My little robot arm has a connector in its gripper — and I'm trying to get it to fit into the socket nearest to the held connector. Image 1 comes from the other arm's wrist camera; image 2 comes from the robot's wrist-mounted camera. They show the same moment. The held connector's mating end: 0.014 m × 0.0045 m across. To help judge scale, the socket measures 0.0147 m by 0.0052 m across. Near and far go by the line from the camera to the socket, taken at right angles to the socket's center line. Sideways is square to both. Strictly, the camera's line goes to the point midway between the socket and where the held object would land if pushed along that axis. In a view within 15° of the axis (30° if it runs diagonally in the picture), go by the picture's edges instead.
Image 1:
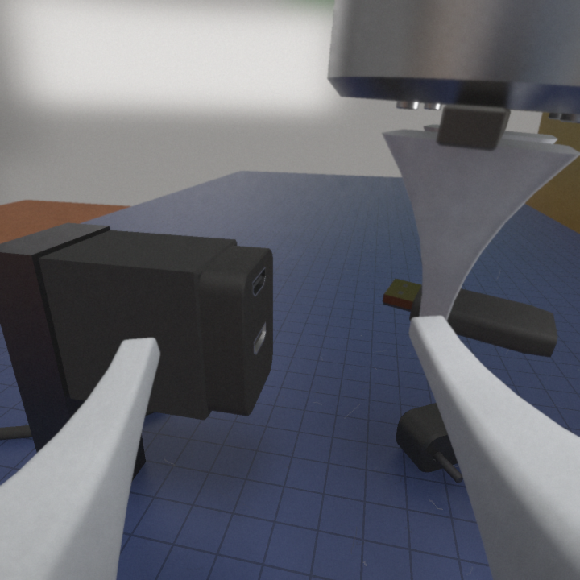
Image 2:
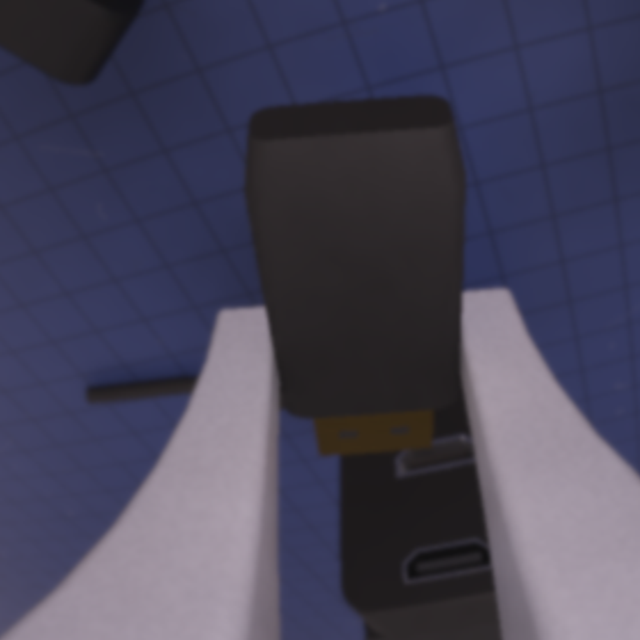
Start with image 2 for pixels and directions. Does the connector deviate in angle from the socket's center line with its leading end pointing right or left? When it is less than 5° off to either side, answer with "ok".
Left

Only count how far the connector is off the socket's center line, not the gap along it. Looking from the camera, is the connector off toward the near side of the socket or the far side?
Near side

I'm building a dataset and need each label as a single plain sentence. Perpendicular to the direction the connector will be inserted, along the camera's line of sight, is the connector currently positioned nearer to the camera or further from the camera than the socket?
It is positioned nearer to the camera.

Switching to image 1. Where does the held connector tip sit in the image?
(388, 292)

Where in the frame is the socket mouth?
(259, 282)

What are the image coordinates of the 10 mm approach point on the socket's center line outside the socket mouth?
(288, 285)

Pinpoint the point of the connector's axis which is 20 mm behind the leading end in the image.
(454, 309)

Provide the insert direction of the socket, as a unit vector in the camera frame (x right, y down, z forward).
[-0.98, -0.09, 0.18]

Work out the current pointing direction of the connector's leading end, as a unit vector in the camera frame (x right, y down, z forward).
[-0.89, -0.25, 0.38]

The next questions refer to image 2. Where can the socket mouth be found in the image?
(447, 560)

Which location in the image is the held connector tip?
(374, 439)

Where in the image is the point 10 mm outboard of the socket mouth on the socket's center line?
(433, 536)

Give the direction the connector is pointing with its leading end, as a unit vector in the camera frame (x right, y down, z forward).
[0.05, 0.80, 0.60]

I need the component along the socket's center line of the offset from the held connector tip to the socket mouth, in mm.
42

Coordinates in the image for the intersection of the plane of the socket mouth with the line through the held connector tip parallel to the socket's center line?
(449, 564)

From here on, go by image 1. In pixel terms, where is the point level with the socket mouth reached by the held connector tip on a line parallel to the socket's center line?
(259, 280)

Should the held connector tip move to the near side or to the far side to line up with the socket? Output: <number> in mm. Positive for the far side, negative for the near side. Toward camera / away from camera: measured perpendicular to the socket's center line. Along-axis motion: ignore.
1
